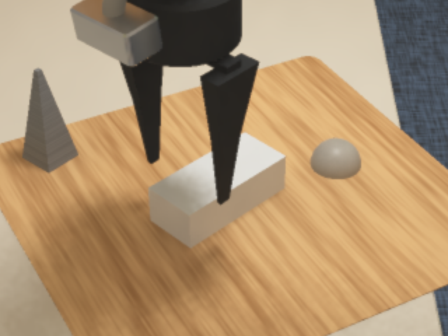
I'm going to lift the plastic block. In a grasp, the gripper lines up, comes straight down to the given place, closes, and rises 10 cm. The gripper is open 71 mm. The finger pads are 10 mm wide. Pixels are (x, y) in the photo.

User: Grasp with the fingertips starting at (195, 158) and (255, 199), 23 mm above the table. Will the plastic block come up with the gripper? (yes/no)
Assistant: yes
